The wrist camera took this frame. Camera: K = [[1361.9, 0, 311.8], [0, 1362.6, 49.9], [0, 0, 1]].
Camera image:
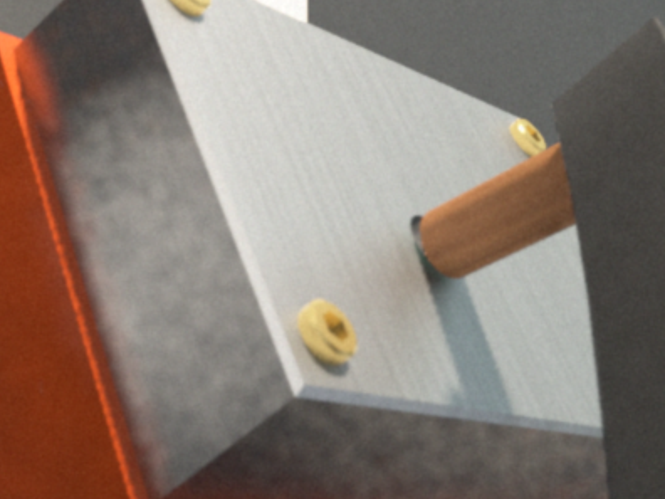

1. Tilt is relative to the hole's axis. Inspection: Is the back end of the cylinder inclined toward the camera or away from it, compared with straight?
The back end is inclined 16° toward the camera.
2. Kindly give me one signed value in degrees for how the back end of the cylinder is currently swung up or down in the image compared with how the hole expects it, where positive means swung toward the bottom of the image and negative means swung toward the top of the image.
+9°
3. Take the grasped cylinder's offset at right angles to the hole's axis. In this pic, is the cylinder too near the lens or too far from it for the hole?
Too near
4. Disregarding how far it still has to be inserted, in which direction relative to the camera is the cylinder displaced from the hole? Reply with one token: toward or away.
toward
